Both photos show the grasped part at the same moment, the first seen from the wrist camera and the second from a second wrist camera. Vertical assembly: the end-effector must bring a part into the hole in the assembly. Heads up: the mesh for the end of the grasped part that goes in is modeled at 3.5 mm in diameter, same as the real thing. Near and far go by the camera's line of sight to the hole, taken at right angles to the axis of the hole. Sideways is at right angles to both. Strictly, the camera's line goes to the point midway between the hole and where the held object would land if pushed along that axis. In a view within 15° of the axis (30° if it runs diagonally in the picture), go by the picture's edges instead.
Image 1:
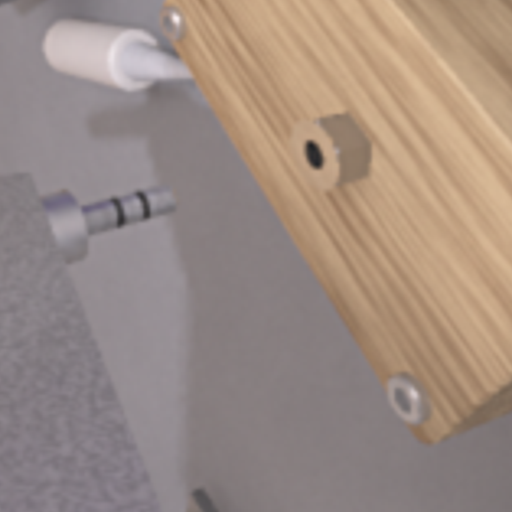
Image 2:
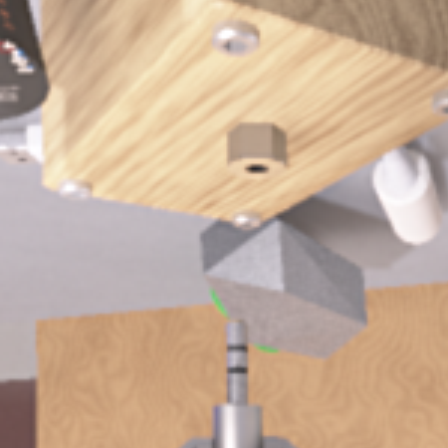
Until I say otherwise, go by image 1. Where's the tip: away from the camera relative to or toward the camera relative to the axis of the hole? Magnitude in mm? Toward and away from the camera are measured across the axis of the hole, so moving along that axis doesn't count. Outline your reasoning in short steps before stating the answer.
Image 1: tip at x=172, y=197, hole at x=314, y=155
Image 2: tip at x=236, y=320, hole at x=257, y=168
Let g be the gap along the axis, d the offset away from image 1's camera, and s the offset downward in image 1
s ≈ 0.4 mm
In image 1 it looks 18.1 mm out along the axis: 0.82 g + 0.58 d = 18.1
In image 2 it looks -3.6 mm across the axis (right is positive): 0.59 d + 0.81 s = -3.6
Solving: g = 26.8 mm, d = -6.7 mm
=> Toward, 6.7 mm

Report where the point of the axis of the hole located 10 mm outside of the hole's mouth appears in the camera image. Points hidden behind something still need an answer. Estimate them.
x=255, y=171

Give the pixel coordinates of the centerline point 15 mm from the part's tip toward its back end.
x=64, y=226

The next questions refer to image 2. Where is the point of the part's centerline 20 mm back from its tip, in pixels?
x=238, y=443

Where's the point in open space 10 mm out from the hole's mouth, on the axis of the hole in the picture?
x=258, y=228

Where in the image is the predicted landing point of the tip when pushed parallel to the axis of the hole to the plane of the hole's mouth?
x=234, y=155

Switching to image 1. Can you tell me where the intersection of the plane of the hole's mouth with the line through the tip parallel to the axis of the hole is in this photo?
x=343, y=150

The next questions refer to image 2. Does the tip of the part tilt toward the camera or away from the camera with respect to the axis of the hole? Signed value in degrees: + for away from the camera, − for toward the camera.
0

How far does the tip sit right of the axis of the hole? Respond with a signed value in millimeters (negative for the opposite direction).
-3.7

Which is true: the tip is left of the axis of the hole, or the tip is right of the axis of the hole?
Left
